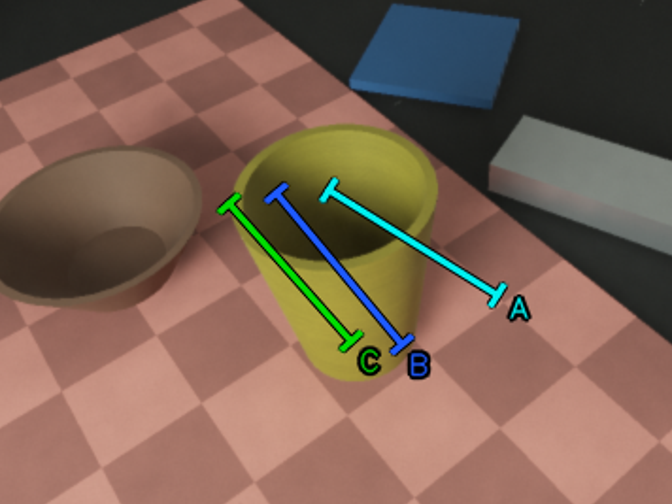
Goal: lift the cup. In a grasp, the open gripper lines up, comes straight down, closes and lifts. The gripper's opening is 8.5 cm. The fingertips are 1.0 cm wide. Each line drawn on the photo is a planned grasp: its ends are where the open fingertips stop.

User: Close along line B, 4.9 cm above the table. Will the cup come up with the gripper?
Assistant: Yes
